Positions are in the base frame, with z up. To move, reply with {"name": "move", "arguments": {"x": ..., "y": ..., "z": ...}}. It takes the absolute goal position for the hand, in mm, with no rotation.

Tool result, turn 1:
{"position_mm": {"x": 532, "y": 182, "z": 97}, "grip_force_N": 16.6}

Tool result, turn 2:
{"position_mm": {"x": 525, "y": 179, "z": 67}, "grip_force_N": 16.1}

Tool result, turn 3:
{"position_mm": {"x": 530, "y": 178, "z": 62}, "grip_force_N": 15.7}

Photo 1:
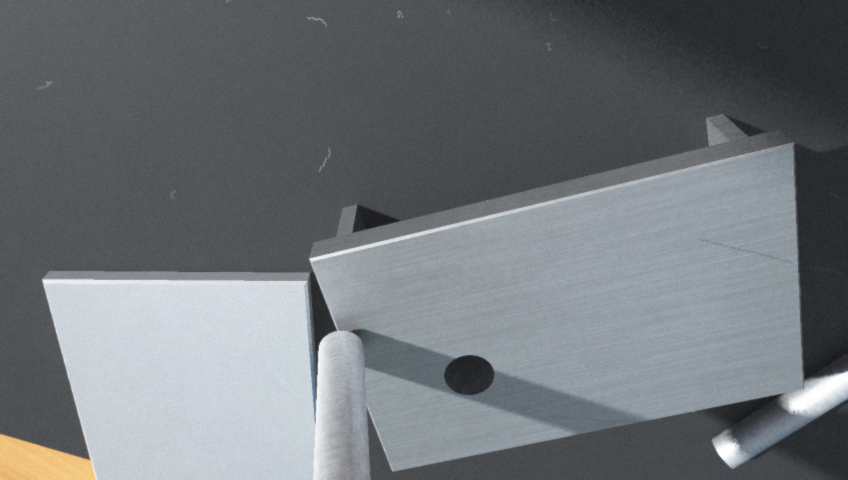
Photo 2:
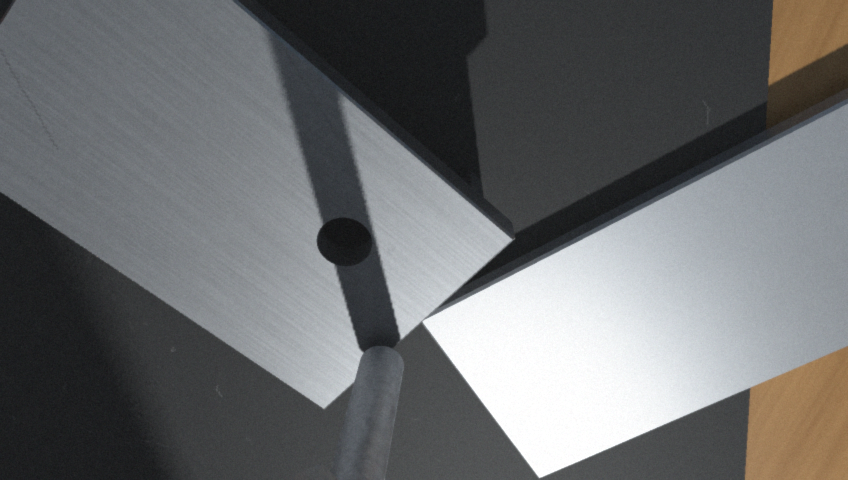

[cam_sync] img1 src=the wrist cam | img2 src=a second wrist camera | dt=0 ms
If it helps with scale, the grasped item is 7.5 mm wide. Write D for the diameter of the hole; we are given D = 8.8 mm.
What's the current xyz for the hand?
{"x": 530, "y": 178, "z": 62}
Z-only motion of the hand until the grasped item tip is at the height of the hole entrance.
{"name": "move", "arguments": {"x": 530, "y": 178, "z": 60}}
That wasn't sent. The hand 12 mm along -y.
{"name": "move", "arguments": {"x": 530, "y": 166, "z": 62}}
